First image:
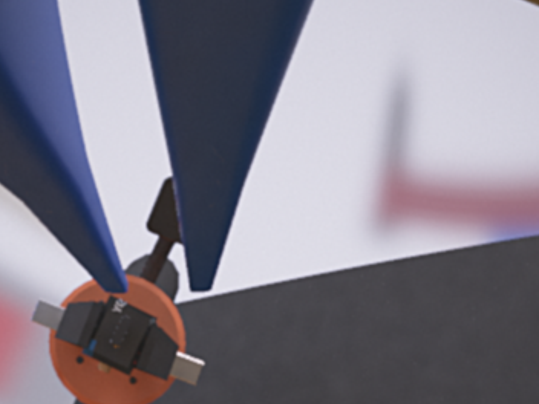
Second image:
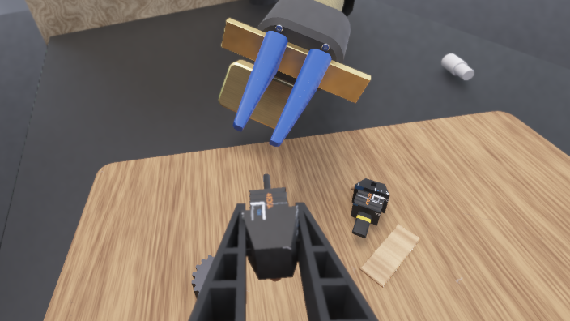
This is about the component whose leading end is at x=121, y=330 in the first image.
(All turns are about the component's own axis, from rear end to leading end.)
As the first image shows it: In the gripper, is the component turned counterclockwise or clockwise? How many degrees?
Clockwise, 5°
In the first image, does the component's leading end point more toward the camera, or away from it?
Toward
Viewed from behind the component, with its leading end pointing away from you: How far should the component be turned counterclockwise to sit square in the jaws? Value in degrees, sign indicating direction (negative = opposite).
-5
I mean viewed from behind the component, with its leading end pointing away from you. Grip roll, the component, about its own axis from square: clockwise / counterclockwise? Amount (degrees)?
Counterclockwise, 5°
